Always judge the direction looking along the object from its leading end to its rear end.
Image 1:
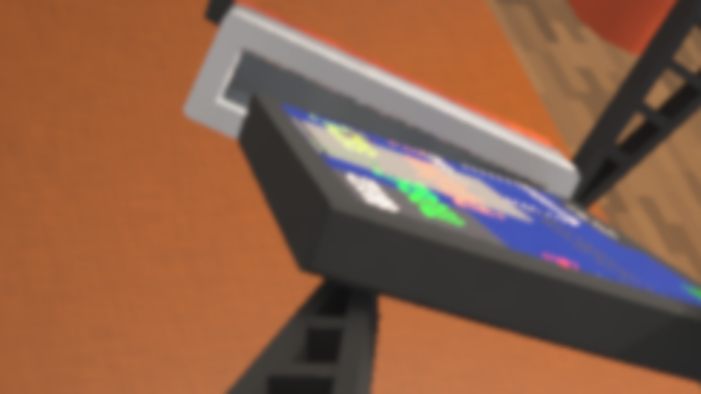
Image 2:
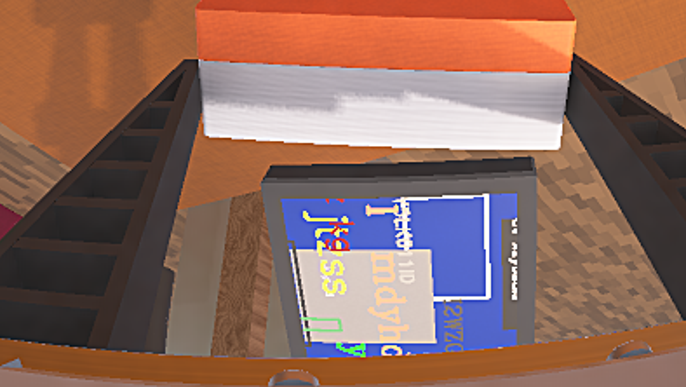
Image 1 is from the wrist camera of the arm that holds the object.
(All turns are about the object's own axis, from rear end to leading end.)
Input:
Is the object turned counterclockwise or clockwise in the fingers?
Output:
Counterclockwise
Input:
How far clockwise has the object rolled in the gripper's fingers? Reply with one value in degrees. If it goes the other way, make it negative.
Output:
-21
